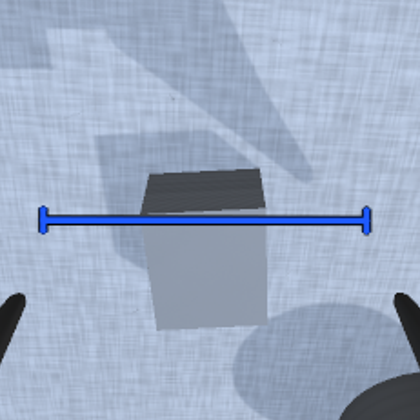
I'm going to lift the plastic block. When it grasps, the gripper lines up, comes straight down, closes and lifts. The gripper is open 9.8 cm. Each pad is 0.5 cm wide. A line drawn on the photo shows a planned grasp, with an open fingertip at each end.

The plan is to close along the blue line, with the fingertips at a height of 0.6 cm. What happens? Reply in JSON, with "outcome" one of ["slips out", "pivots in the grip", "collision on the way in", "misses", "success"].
{"outcome": "success"}
